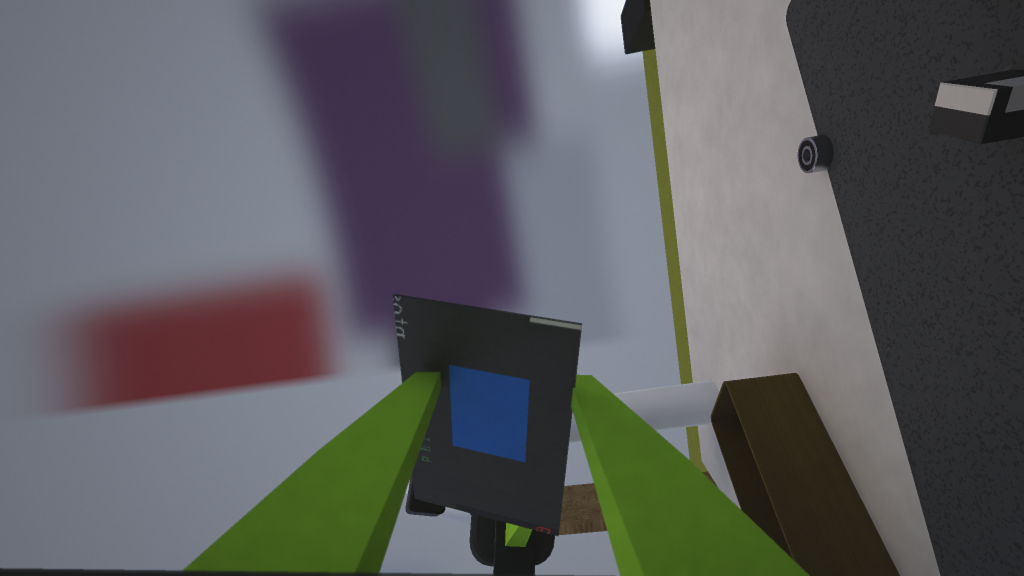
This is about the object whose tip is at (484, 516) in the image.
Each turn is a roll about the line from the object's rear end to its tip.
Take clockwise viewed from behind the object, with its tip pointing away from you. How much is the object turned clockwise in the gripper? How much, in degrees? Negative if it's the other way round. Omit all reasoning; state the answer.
15
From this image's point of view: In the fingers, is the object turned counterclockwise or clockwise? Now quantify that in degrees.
clockwise, 15 degrees
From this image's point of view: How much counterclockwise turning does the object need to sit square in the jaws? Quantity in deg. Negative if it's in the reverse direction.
15
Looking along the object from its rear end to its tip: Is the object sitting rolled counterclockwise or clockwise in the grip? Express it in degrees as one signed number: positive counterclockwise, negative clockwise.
-15
